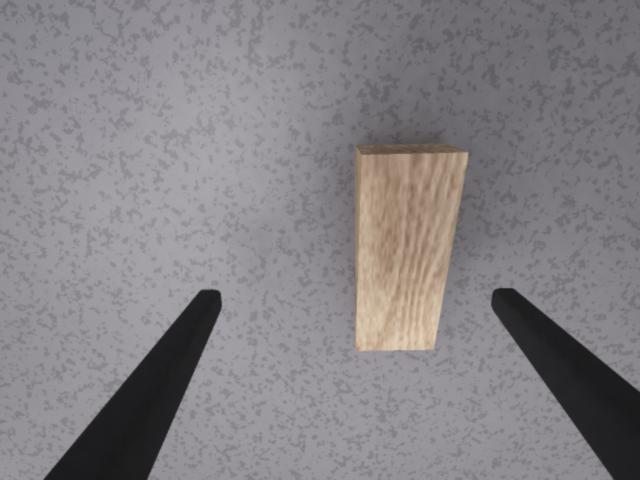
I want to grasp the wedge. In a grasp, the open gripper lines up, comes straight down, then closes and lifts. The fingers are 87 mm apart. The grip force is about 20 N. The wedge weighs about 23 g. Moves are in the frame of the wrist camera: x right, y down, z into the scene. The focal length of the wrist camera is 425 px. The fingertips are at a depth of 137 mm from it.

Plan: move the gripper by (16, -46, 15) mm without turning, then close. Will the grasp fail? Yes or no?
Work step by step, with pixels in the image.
Open fingertips: (274, 164) and (518, 162)
Their height above the table: 3 mm
Way in: clear.
The fingers overlap it by 21 mm from their tips.
Width at the pads: 32 mm
Once gripped, the pads press on it head-on.
Weight: about 23 g
Center of mass: (401, 233), 25 mm horizontally from the middle of where it's gripped
The pads can hold that.
Answer: No
